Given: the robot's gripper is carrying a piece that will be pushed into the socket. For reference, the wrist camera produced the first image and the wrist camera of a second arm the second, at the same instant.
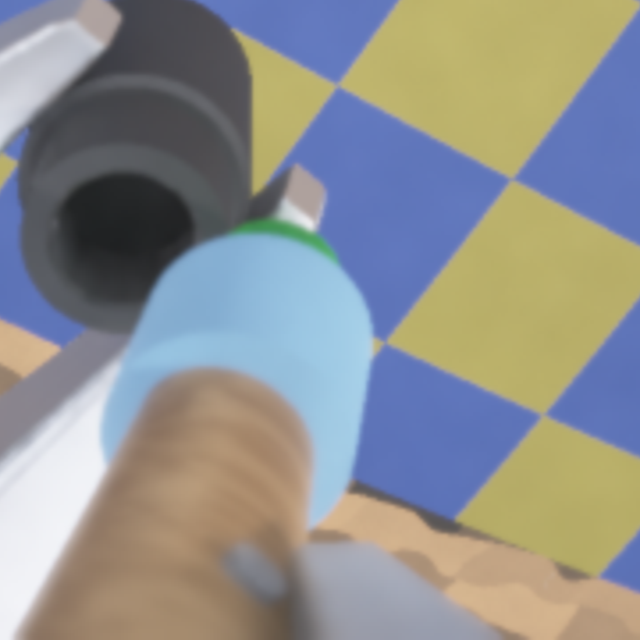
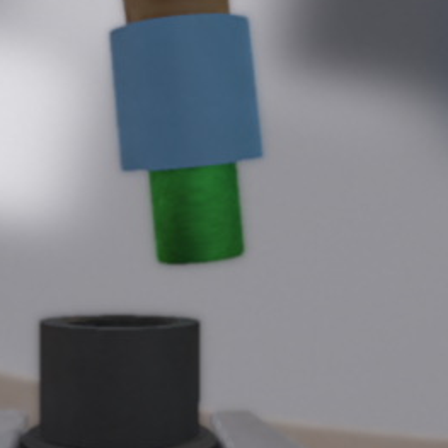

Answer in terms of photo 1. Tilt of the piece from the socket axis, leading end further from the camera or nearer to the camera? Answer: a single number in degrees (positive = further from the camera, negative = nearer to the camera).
-1
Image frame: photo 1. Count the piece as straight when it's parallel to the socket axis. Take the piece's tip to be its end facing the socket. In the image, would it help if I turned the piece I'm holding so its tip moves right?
No
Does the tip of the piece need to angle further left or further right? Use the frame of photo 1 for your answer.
Further left
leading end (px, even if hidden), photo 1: (275, 277)
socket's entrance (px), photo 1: (124, 241)
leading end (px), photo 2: (200, 258)
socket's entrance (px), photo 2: (119, 320)
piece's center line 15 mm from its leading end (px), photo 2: (186, 104)
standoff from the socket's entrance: 5.3 mm
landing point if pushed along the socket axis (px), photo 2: (201, 313)
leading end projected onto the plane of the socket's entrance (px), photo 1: (275, 245)
